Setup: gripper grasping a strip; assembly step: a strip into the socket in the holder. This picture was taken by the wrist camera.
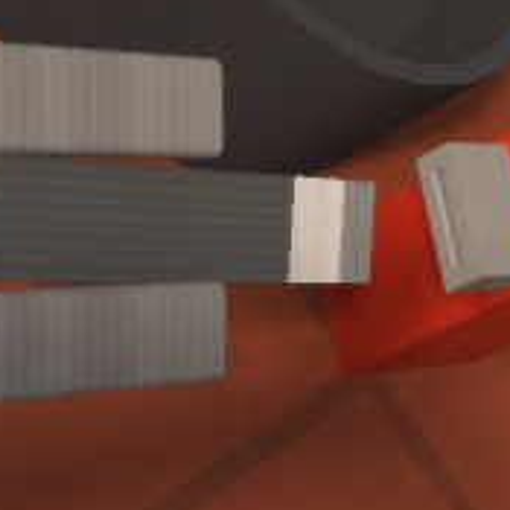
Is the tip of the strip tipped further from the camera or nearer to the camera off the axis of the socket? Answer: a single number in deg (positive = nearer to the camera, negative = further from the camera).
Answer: -9
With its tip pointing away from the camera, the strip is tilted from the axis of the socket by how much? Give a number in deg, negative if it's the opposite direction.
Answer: 9
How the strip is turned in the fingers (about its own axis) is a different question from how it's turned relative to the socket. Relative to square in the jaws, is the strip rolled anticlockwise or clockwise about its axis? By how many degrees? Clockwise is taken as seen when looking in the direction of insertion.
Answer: 3 deg clockwise
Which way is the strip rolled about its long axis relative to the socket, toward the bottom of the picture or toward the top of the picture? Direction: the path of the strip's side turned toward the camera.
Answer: down
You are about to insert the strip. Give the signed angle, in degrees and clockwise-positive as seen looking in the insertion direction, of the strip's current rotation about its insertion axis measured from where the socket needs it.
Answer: +20°
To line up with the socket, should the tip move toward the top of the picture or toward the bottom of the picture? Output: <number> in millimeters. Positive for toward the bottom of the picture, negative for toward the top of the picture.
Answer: -1.5
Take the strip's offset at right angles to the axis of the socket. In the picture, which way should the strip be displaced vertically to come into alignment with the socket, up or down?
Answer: Up
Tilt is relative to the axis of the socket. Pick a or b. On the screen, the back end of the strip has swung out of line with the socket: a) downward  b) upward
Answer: b
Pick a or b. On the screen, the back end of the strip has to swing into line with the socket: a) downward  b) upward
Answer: a
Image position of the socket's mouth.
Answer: [447, 217]
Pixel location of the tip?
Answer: [369, 232]
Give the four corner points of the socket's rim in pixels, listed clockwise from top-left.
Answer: [433, 172], [440, 168], [462, 262], [455, 266]
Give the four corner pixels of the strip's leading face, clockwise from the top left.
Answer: [369, 182], [375, 182], [369, 283], [363, 283]
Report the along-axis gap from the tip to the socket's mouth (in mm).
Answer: 10.3
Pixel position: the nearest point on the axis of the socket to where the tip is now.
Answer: [364, 218]
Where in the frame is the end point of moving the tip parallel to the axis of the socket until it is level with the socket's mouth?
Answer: [452, 231]
